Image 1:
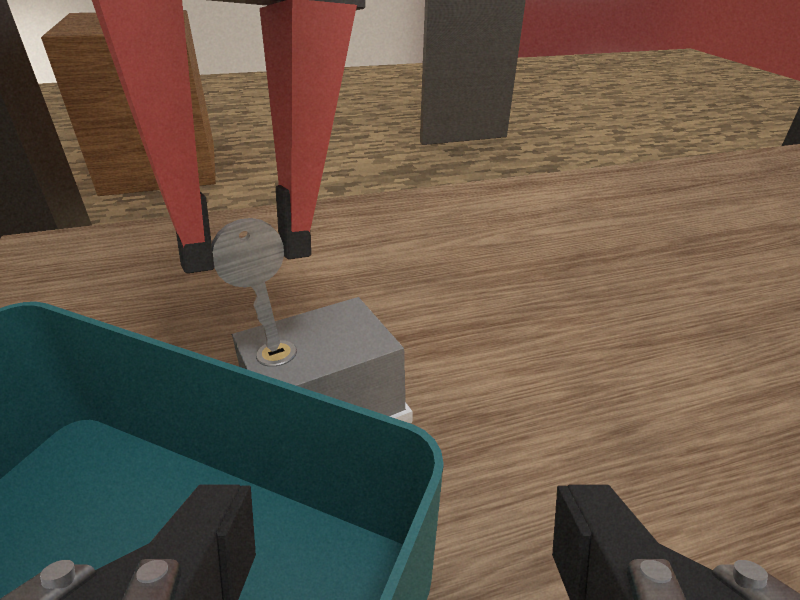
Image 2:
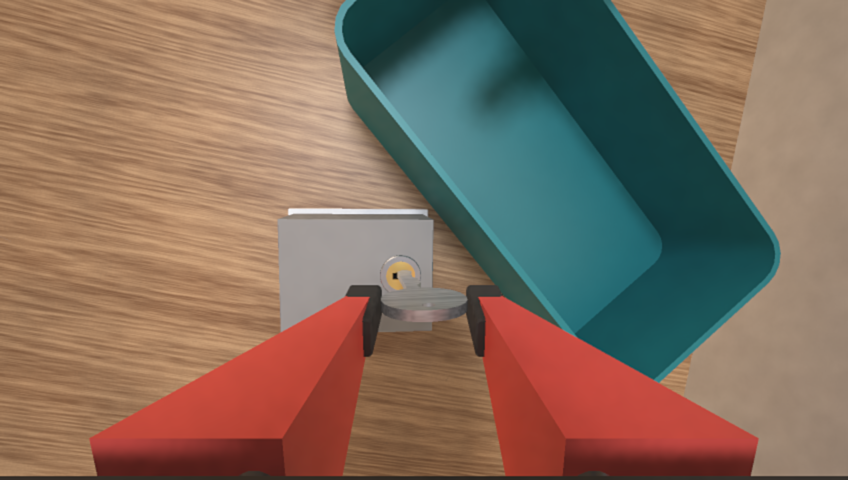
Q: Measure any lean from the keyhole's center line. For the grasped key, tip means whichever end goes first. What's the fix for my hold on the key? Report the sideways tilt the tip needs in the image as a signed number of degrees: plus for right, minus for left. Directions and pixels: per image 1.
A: -3°
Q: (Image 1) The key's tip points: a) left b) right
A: b
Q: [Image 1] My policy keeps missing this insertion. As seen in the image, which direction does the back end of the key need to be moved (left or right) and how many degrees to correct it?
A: Right, 3 degrees
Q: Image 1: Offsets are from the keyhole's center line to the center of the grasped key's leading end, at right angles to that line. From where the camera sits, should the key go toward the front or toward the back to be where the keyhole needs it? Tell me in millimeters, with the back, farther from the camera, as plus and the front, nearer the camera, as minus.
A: +2 mm
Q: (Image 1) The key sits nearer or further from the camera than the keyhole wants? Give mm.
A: Nearer, 2 mm.
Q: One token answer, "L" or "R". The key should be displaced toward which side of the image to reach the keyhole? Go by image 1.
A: R
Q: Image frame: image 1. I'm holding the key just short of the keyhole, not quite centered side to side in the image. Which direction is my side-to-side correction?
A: Rightward.
